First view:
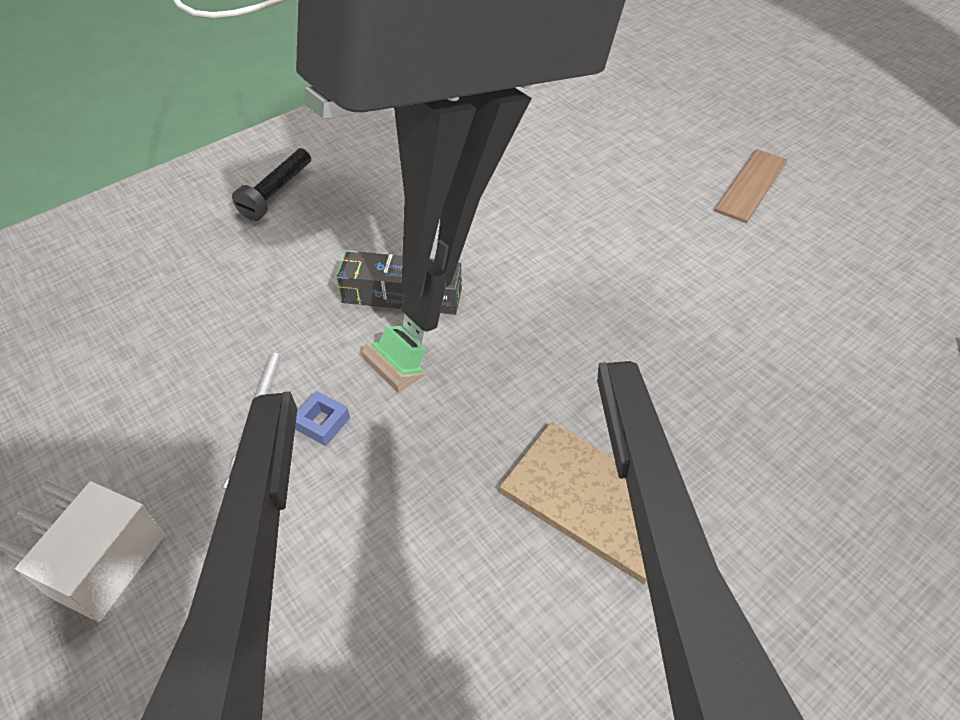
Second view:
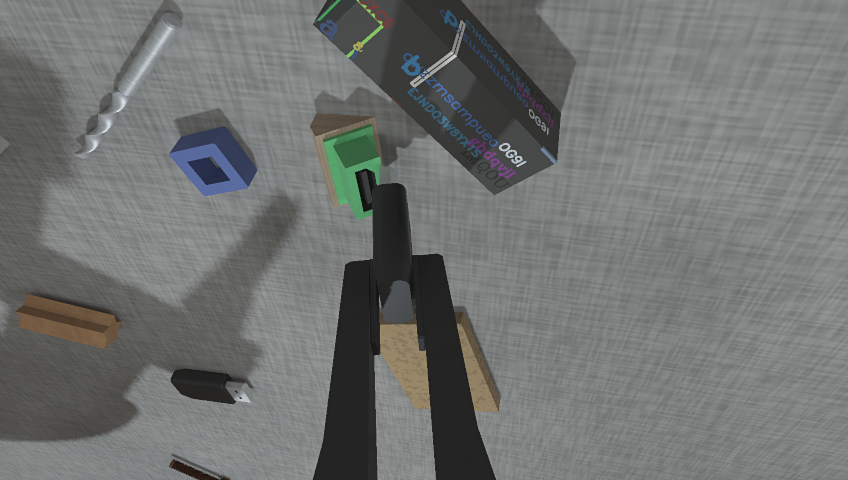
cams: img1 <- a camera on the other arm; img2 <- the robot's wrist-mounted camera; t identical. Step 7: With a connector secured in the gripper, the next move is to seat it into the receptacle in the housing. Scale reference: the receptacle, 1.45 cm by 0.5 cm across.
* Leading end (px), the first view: x=416, y=333
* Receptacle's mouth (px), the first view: x=406, y=338
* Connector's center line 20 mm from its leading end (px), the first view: x=422, y=298
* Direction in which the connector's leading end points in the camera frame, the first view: [-0.19, 0.73, 0.65]
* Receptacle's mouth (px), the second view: x=368, y=189
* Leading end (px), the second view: x=390, y=185
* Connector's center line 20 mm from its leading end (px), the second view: x=393, y=242
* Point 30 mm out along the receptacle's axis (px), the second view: x=413, y=268
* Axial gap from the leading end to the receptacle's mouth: 1.9 mm
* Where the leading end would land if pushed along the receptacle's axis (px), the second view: x=388, y=181
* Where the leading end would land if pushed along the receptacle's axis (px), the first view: x=414, y=337

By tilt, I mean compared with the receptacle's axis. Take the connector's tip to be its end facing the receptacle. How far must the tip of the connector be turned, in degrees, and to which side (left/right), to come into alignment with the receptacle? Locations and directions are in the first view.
11.5 degrees, left

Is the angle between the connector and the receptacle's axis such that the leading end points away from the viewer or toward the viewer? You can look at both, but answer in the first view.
Away

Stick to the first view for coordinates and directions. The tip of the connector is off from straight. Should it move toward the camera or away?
toward

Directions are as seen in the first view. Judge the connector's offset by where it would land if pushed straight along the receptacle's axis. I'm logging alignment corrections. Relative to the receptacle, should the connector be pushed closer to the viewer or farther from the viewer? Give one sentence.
It should be pushed closer to the viewer.

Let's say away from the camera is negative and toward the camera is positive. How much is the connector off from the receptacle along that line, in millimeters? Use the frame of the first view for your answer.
-4.8 mm

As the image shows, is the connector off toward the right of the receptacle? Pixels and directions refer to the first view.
Yes

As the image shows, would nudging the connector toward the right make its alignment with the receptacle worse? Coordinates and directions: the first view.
Yes

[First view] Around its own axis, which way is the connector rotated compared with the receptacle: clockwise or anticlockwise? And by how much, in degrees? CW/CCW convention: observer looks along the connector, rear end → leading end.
Clockwise, 0.9°
